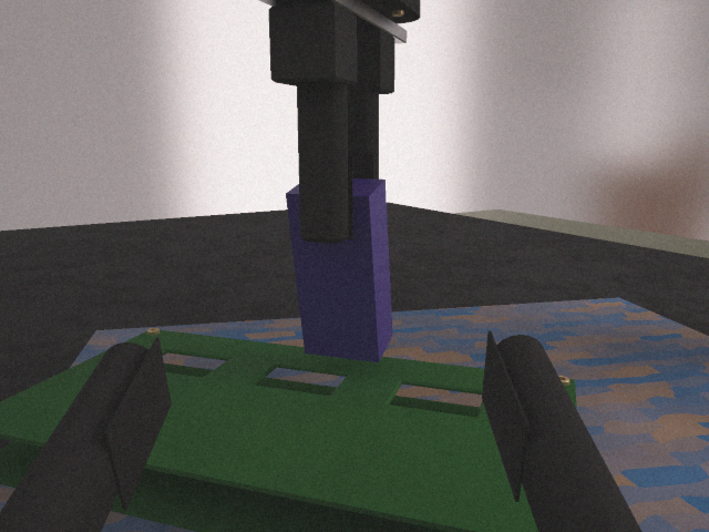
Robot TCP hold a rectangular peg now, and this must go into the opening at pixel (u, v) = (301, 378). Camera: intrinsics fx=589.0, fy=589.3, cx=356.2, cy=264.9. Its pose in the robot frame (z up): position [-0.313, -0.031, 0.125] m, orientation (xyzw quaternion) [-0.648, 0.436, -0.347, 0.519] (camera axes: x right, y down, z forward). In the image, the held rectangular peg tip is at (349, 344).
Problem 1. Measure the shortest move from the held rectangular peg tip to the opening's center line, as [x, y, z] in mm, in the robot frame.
[-18.0, 15.4, 0.0]
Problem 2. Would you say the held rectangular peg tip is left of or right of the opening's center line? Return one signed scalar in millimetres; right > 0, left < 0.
+21.6
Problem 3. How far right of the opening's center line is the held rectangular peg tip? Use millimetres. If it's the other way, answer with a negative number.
+21.6
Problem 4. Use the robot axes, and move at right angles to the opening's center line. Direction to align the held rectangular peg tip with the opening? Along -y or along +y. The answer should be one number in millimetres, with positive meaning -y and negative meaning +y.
-15.4
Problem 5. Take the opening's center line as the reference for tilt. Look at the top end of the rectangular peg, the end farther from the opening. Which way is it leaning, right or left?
Left
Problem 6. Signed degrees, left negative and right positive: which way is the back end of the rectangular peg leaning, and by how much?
-4°
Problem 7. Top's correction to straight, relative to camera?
11° away from the camera.
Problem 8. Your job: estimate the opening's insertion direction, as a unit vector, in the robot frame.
[0.00, 0.00, -1.00]
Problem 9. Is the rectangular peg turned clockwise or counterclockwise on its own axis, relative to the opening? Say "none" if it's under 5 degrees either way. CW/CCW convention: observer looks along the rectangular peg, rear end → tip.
none
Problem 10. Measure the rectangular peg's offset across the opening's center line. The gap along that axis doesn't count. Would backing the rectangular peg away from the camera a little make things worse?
Yes
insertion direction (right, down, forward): [0.00, 0.98, 0.22]
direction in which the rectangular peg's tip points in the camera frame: [0.07, 0.91, 0.41]
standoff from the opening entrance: 11.6 mm
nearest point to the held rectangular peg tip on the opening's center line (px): (300, 353)
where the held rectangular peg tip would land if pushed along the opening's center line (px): (349, 368)
